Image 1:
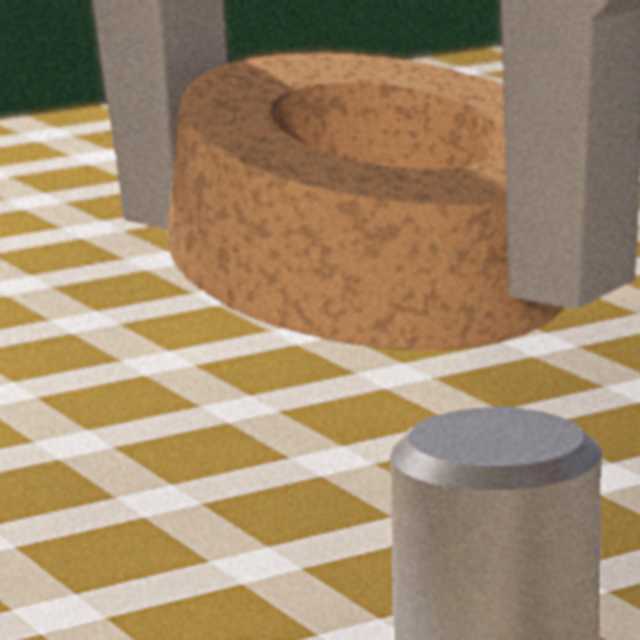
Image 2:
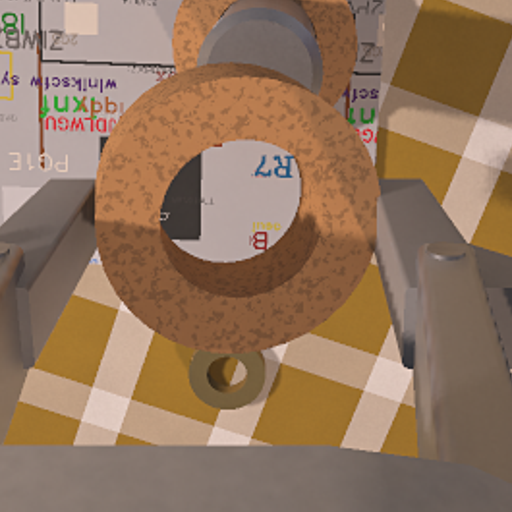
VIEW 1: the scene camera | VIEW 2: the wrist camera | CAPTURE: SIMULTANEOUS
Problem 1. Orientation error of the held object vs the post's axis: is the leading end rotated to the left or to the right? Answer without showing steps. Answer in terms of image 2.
Left

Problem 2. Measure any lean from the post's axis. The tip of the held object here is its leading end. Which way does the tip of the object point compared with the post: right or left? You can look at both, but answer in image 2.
Left

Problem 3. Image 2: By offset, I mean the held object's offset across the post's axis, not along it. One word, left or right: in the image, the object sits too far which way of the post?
left

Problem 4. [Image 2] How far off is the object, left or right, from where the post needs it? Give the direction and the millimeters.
4.5 mm left

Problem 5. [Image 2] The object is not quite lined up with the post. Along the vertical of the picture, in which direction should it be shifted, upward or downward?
Upward
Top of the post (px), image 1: (495, 435)
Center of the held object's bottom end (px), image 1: (368, 262)
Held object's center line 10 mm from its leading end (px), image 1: (381, 172)
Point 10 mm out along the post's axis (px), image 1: (495, 348)
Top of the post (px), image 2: (259, 73)
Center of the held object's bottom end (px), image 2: (228, 192)
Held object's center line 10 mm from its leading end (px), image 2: (237, 210)
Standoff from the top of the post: 22.6 mm
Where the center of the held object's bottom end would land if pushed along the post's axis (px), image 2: (235, 158)
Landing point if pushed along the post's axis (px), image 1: (373, 468)

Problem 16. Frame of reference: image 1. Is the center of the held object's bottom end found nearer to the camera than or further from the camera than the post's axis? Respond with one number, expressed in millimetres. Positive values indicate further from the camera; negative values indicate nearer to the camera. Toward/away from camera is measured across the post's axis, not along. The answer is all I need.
-9.8

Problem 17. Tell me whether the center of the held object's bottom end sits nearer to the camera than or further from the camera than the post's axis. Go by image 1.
Nearer
